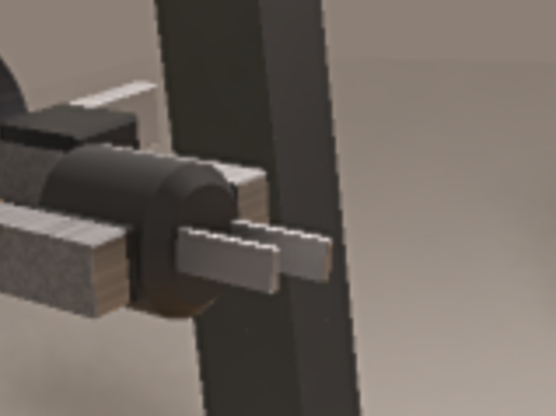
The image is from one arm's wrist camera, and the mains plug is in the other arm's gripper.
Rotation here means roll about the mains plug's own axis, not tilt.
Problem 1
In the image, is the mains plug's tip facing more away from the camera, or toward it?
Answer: Toward
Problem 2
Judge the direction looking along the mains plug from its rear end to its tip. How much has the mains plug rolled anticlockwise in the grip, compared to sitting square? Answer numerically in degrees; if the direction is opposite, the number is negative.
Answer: 11
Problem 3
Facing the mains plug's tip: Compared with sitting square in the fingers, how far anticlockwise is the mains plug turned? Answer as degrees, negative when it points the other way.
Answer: -11
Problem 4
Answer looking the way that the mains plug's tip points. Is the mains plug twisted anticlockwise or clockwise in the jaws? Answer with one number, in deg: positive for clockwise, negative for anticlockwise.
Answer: -11
